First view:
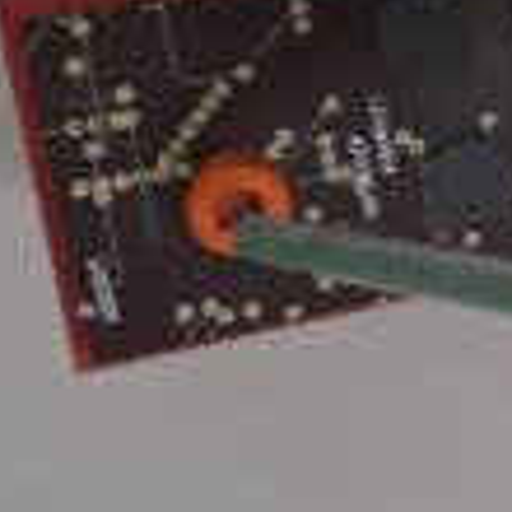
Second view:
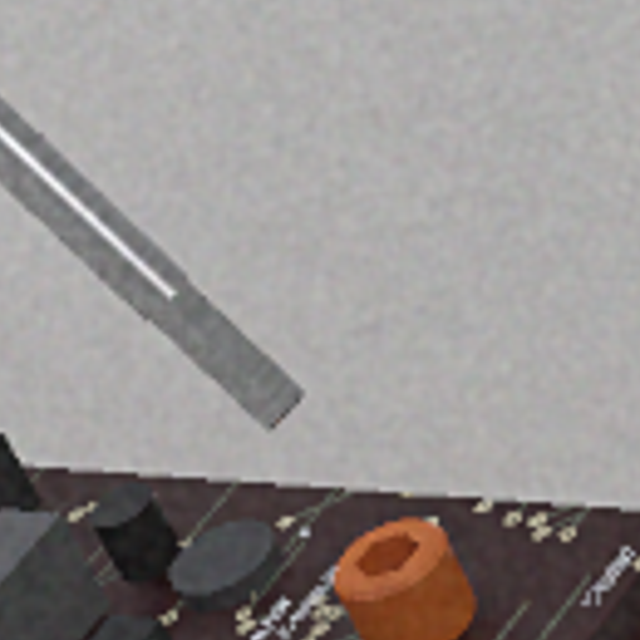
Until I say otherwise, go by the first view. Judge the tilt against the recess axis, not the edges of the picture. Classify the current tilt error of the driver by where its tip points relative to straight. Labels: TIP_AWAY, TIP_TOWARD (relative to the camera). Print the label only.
TIP_AWAY

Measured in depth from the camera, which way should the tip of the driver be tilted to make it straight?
Toward the camera

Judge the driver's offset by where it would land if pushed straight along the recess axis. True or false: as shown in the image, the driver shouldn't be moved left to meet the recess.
False

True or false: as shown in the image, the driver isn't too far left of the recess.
True

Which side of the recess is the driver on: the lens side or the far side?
the lens side

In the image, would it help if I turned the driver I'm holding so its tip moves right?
Yes

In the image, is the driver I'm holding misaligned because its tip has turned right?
No

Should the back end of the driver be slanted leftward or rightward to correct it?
It should be slanted leftward.
